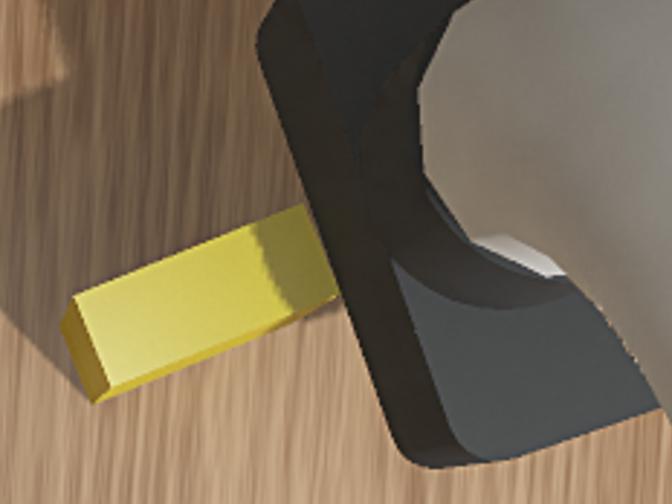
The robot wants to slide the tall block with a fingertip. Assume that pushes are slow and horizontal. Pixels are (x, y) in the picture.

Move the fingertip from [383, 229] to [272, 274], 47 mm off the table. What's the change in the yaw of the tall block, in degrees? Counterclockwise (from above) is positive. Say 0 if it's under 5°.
0
